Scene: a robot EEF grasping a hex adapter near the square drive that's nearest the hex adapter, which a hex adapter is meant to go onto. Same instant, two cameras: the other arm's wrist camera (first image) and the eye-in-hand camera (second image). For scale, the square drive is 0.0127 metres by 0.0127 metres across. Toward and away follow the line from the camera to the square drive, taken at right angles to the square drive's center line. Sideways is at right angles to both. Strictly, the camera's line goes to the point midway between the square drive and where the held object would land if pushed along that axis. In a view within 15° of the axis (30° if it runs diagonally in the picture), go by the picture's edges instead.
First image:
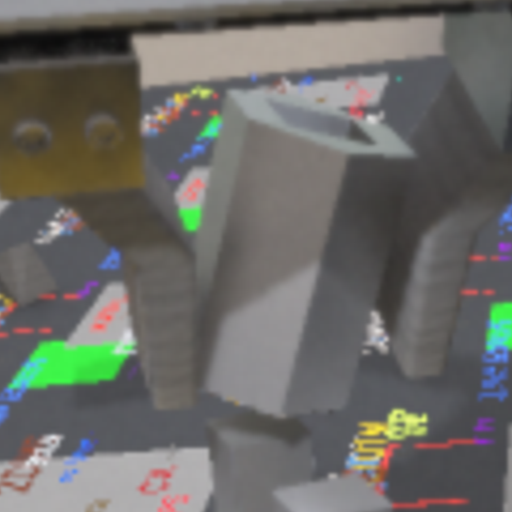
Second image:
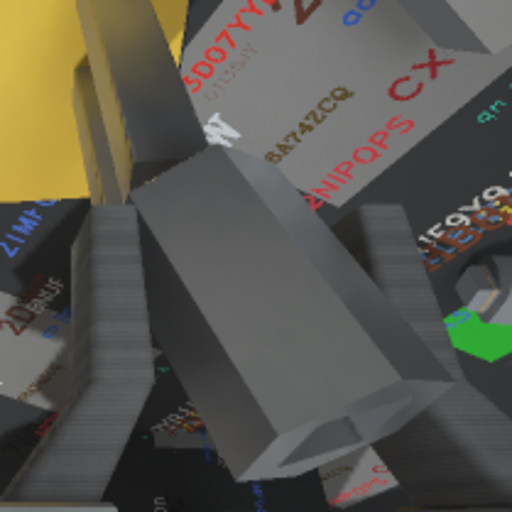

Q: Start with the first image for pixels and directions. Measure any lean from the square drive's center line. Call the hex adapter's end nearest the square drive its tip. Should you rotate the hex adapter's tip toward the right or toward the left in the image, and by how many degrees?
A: Toward the right, 18°
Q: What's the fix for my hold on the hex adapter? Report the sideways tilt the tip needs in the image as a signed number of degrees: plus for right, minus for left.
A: 18°
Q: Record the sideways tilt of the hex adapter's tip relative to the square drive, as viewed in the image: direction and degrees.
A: Left, 18°
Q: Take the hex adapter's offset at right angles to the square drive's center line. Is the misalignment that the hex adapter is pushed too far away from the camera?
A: Yes
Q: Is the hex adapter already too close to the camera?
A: No
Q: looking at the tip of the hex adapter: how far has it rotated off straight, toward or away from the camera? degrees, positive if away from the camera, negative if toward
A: +2°
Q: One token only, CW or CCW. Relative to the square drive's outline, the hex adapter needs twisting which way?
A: CCW
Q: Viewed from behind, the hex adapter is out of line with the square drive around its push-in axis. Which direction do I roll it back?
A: Counterclockwise
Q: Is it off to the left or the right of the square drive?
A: right
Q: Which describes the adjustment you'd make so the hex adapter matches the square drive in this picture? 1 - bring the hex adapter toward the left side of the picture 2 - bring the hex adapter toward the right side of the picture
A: 1
